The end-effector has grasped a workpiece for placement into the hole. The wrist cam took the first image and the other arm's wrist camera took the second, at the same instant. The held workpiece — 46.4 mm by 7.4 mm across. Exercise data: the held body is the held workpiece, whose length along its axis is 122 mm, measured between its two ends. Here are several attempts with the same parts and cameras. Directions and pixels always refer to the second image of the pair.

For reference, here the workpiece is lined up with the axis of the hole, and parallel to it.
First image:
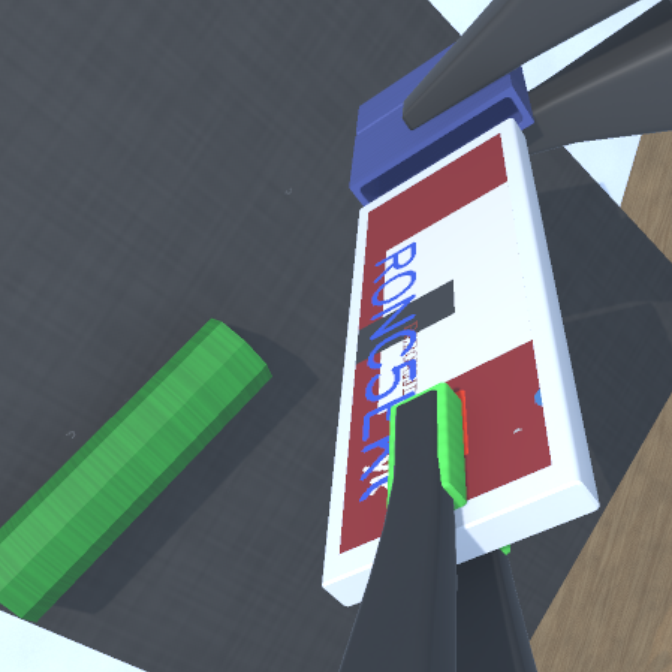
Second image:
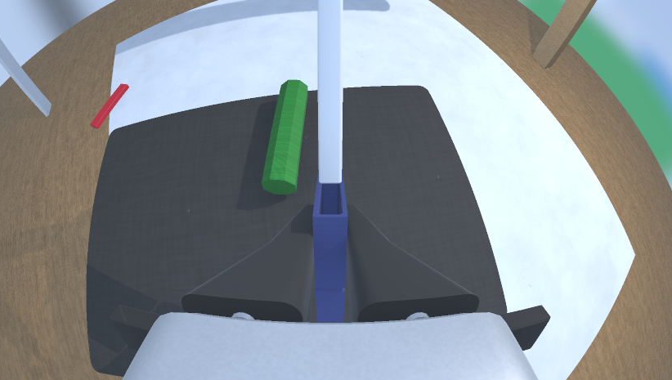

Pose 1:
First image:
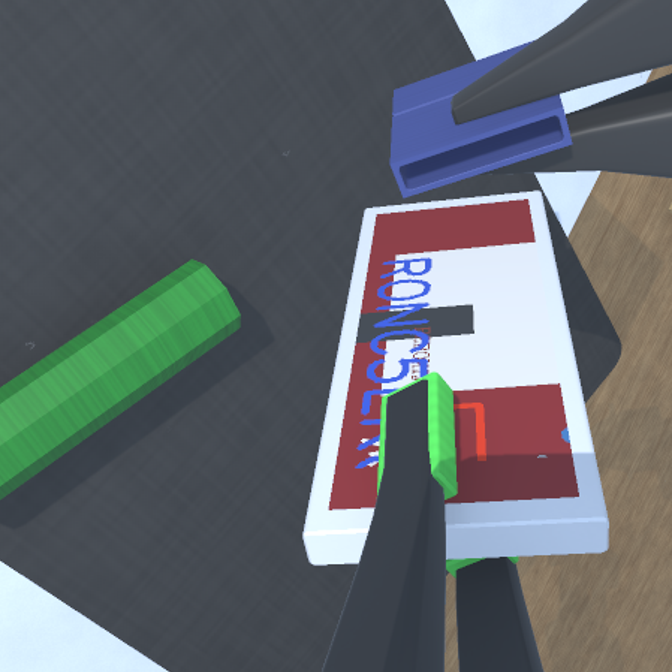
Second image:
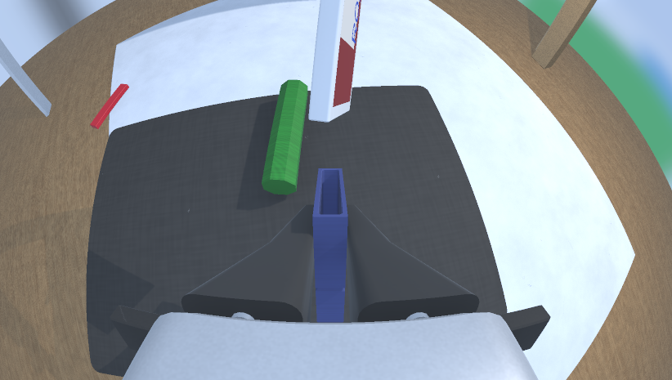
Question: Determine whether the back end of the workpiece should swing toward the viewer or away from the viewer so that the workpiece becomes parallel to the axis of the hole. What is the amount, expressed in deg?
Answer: 0°

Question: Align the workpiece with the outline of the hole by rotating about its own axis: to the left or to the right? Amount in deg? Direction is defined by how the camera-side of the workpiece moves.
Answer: right, 12°

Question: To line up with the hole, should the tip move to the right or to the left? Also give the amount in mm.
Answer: left, 1 mm
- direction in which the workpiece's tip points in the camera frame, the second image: [-0.10, 0.91, 0.41]
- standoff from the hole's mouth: 29 mm
